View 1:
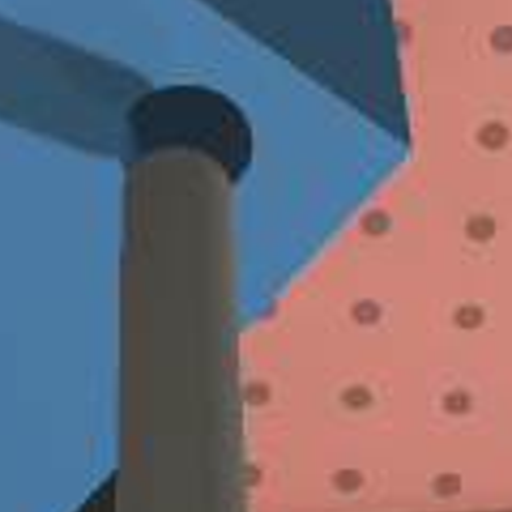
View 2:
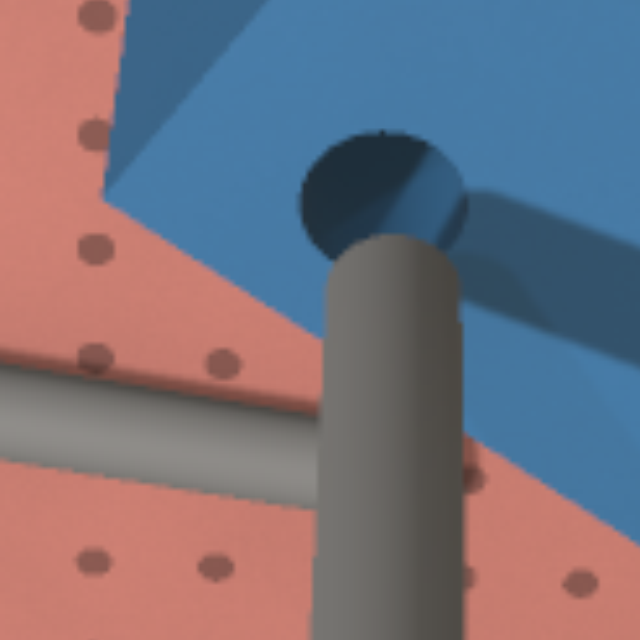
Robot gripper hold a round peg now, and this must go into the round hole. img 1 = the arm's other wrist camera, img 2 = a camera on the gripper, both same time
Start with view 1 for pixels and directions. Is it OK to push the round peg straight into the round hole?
Yes. It's lined up and straight, so push it straight in.
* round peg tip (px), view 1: (176,195)
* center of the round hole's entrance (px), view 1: (184,145)
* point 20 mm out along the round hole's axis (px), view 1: (184,270)
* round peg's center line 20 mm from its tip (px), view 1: (178,330)
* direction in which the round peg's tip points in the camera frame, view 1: [-0.01, -0.53, 0.85]
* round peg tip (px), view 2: (393,292)
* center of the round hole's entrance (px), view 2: (383,205)
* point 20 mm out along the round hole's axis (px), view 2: (383,369)
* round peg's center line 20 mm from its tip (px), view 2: (390,471)
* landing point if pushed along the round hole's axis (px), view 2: (393,215)
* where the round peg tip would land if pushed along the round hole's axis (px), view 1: (176,136)
